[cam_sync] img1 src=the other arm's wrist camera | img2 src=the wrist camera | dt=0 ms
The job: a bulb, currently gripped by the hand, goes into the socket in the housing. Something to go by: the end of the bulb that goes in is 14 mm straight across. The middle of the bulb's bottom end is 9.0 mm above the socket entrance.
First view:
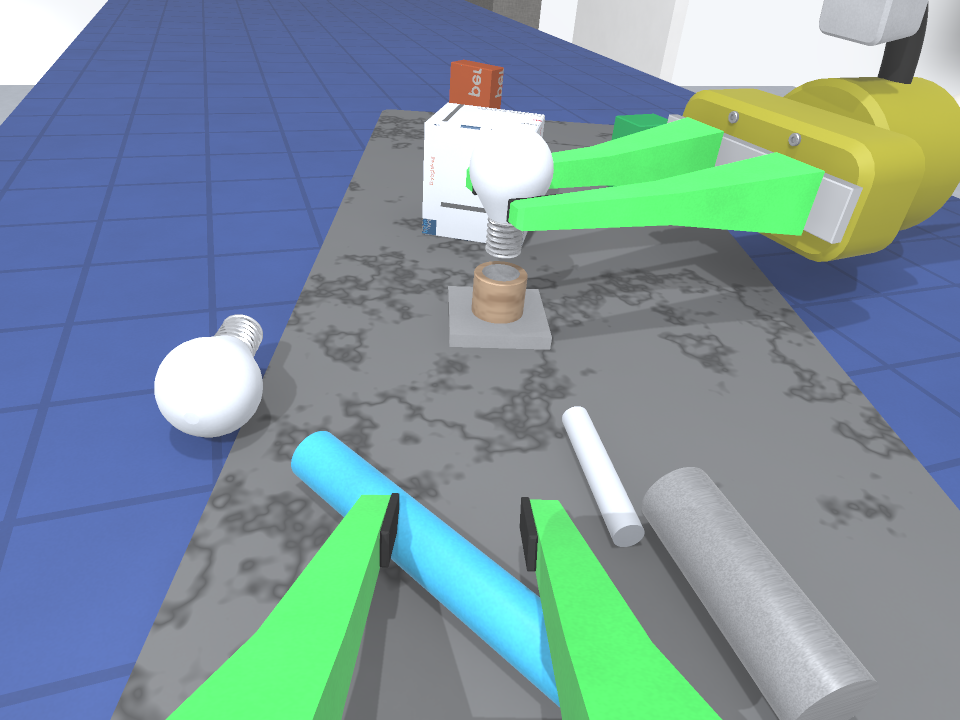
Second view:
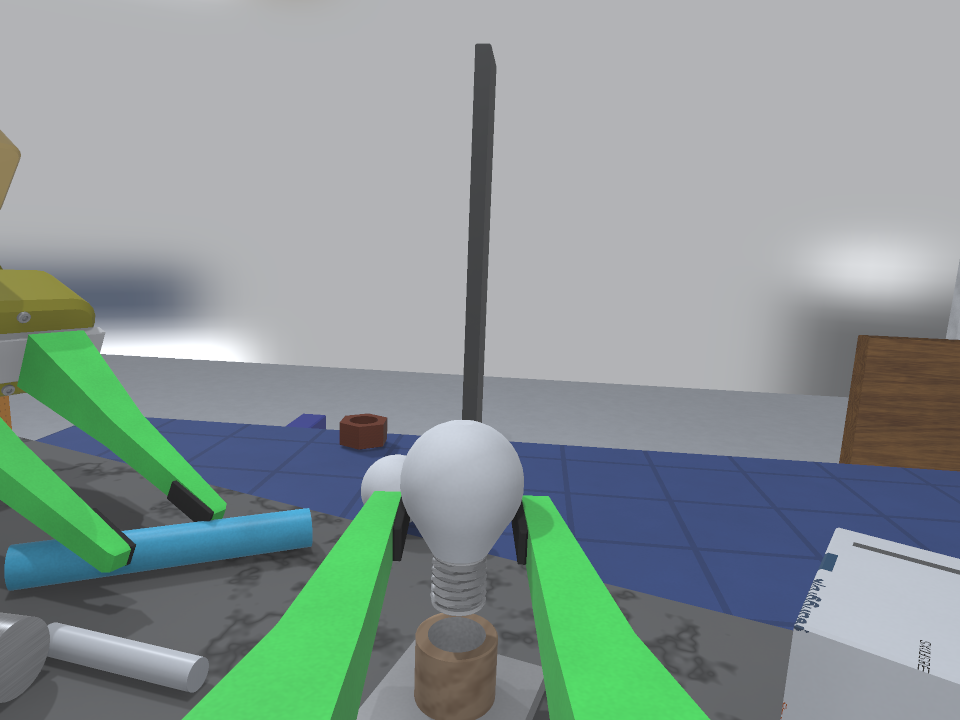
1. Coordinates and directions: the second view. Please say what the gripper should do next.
It's lined up and straight, so guide it straight in.
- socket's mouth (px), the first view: (501, 272)
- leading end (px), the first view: (503, 251)
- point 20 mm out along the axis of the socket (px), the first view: (505, 223)
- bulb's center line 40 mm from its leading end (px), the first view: (513, 144)
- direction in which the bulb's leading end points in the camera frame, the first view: [-0.07, 0.83, 0.56]
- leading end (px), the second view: (458, 601)
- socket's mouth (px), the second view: (456, 633)
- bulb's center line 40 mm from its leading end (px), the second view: (463, 447)
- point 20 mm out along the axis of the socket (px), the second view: (459, 560)
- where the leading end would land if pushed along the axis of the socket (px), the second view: (456, 633)
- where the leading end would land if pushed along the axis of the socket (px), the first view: (501, 272)
